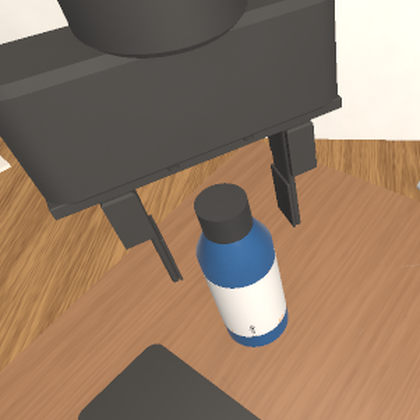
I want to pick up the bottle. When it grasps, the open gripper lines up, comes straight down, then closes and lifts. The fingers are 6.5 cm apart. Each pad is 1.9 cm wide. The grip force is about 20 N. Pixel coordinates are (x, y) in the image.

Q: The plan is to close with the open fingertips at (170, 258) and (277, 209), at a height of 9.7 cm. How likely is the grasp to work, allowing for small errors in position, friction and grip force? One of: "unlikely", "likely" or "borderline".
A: likely
